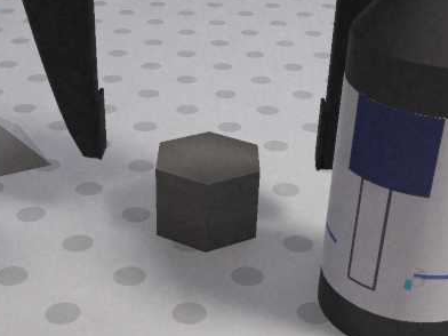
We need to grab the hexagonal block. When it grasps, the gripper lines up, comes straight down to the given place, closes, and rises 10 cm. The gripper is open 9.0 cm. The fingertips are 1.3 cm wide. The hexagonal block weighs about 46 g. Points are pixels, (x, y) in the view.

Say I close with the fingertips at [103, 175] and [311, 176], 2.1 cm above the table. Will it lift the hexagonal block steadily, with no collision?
Yes.
